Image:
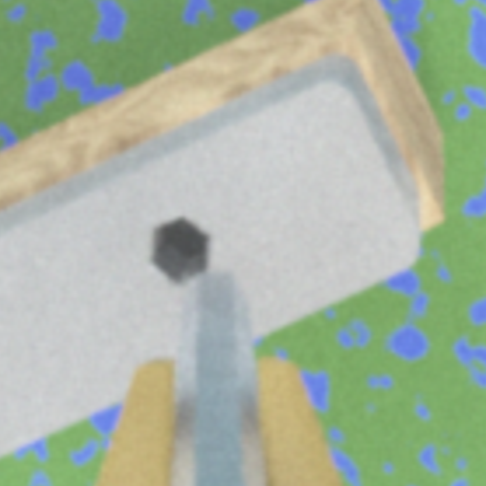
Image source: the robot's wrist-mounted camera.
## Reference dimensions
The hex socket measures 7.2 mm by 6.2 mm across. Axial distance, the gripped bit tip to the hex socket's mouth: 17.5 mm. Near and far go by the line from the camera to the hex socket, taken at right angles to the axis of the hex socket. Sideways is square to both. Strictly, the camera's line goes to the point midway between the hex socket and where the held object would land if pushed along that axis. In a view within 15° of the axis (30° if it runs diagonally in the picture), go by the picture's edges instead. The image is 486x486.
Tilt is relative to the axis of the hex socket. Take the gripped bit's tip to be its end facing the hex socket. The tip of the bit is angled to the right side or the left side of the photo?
It is angled to the left side.
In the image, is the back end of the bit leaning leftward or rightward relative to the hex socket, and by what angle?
Rightward, 5°
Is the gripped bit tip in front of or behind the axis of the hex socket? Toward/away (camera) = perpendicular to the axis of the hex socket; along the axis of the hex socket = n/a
in front
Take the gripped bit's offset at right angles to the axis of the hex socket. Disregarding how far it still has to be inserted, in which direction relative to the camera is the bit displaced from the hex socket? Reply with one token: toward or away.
toward
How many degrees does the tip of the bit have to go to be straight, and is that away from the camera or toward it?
9°, toward the camera
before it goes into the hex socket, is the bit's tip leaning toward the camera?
no
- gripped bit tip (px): x=215, y=302
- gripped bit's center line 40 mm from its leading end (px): x=218, y=466
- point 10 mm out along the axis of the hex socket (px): x=163, y=286
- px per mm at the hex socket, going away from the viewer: 9.5
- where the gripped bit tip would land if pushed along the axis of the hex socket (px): x=238, y=238
